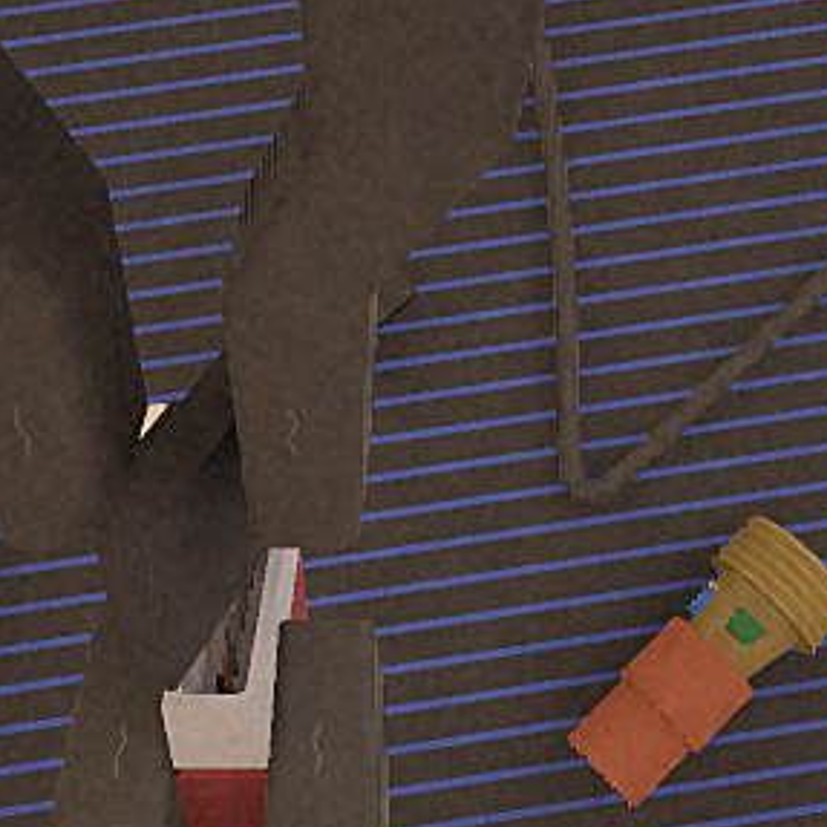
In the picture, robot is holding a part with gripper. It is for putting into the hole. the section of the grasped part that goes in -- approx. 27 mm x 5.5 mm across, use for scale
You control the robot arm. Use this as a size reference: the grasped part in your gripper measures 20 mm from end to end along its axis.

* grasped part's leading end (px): (216, 587)
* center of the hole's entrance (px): (232, 586)
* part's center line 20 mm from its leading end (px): (191, 434)
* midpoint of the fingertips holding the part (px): (196, 468)
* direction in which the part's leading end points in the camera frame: [-0.01, 0.79, 0.61]
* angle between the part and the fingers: 0 deg
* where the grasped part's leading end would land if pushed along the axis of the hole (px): (218, 600)
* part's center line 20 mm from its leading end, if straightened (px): (191, 434)

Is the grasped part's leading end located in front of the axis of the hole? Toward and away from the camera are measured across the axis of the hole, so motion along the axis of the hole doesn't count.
yes

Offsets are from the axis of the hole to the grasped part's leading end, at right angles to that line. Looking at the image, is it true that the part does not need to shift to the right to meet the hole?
No

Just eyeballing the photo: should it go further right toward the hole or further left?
It should go further right.

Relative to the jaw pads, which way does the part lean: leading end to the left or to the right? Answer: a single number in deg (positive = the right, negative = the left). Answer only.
0

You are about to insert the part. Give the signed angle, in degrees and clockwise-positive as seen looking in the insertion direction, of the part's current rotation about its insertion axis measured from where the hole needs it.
+19°

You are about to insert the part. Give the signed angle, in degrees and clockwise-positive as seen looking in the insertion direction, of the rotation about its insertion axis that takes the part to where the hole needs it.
-19°

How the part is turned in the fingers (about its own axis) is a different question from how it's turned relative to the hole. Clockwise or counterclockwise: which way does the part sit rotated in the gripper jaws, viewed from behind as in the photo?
Clockwise

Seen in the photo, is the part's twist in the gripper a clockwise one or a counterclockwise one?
It's a clockwise twist.
